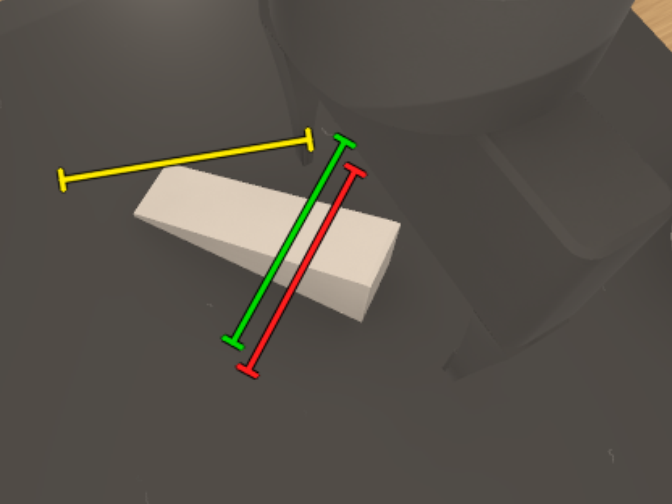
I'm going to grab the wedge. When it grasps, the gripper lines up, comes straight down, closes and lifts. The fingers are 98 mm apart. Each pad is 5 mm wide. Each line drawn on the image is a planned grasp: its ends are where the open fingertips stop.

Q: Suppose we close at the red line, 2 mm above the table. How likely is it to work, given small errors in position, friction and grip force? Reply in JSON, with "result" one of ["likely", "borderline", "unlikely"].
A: {"result": "likely"}
